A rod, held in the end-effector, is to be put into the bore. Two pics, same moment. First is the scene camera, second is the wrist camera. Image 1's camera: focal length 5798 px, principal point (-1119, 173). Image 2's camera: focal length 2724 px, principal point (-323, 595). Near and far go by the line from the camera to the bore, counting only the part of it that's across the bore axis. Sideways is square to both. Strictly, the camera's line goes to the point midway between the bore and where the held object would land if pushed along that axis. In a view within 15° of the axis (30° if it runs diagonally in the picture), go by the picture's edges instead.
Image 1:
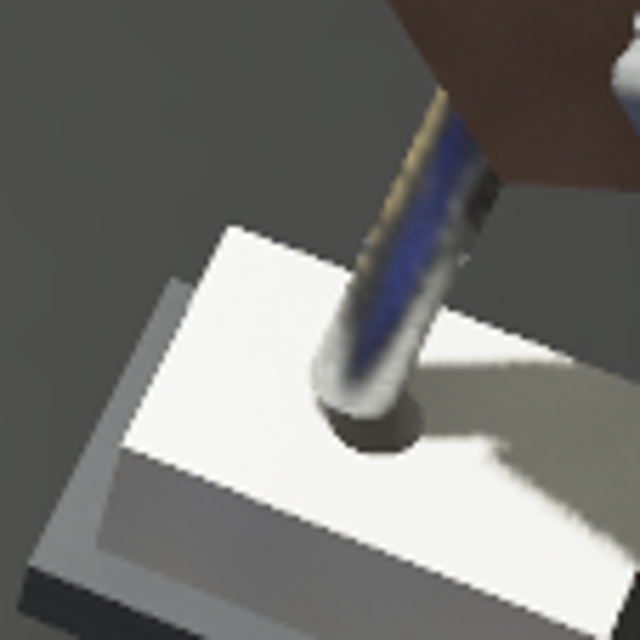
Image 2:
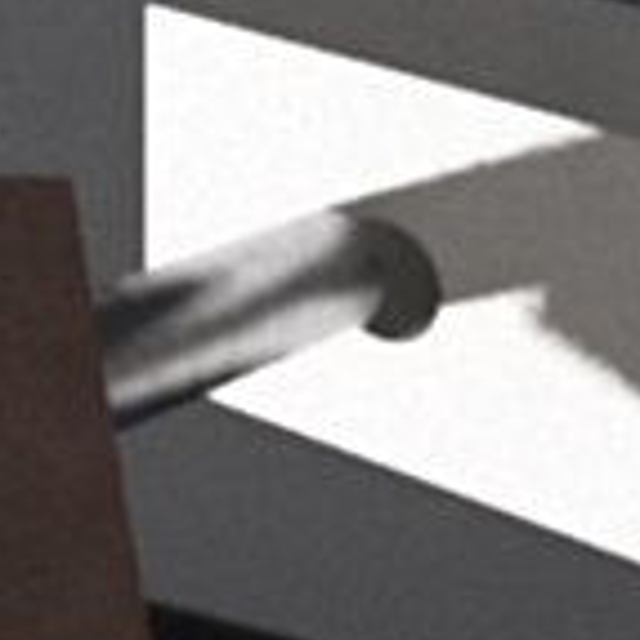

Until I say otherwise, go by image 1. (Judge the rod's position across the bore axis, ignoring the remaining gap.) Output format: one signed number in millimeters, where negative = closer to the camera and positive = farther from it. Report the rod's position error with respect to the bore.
0.8

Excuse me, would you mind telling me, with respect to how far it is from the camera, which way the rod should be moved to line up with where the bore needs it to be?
Nearer the camera

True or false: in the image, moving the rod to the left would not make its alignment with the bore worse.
False

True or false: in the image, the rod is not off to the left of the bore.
False

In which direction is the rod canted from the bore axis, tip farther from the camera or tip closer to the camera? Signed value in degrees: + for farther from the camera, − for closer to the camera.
-12.3

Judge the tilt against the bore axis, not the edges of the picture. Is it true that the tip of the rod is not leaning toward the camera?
No

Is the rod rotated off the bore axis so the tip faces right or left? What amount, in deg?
Left, 5.7°

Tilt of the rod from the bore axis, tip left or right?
Left
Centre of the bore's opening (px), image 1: (374, 416)
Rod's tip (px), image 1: (352, 383)
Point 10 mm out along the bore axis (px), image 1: (402, 330)
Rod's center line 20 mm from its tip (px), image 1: (453, 172)
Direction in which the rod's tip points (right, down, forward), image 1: [-0.16, 0.72, 0.68]
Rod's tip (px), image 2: (324, 273)
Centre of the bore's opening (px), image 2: (382, 281)
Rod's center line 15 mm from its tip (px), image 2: (153, 341)
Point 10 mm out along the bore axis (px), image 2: (256, 365)
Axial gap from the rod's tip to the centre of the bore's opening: 1.8 mm
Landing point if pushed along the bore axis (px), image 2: (346, 259)
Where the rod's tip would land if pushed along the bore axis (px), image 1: (347, 399)

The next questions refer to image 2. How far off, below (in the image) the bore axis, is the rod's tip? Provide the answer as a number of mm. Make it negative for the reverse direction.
-1.9

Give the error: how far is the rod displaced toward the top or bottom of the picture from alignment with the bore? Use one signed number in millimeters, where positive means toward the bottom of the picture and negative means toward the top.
-1.9 mm
